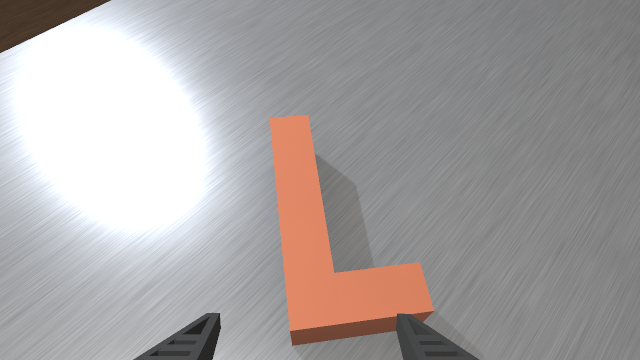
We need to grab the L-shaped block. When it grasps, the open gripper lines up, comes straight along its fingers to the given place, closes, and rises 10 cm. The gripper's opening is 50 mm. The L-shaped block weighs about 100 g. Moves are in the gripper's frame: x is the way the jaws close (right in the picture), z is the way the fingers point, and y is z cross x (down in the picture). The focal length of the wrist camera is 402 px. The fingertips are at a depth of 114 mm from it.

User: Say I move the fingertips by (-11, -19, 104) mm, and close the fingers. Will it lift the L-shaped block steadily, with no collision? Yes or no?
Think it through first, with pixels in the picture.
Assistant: Open fingertips: (241, 163) and (337, 164)
Their height above the table: 38 mm
Way in: clear.
Between the pads: nothing. They close 6 mm to the side of it.
Answer: No

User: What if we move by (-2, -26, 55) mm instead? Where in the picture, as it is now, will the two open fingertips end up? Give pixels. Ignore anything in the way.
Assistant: (242, 177) and (368, 178)

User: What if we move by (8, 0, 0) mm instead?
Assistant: (249, 320) and (424, 321)

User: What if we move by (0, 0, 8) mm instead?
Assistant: (225, 304) and (391, 305)

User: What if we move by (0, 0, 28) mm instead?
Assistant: (237, 270) and (380, 271)

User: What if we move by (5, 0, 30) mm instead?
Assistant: (254, 267) and (394, 268)

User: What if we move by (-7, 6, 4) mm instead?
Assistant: (201, 328) and (369, 328)

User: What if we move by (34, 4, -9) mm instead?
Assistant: (344, 355) and (528, 355)
